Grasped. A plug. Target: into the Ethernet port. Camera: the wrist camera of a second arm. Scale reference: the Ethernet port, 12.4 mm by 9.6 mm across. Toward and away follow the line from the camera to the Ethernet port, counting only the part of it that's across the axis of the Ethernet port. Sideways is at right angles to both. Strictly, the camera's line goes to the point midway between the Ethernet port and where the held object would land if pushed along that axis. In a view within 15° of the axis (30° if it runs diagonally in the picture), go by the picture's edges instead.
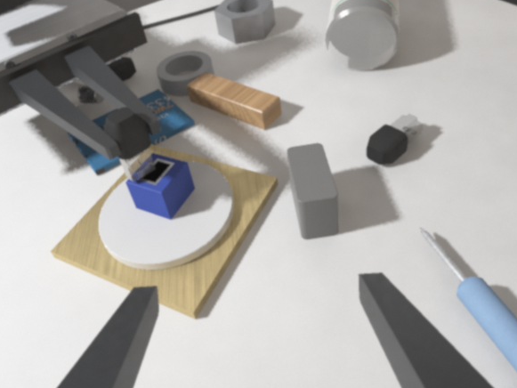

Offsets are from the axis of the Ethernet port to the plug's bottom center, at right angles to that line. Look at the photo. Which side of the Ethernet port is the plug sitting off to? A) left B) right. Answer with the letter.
A
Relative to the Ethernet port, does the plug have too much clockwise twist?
Yes.
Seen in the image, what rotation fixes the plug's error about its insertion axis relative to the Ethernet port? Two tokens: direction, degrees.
anticlockwise 22
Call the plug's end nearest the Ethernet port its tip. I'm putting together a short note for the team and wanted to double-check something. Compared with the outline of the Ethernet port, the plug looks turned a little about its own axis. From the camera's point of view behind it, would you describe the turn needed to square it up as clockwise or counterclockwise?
Counterclockwise
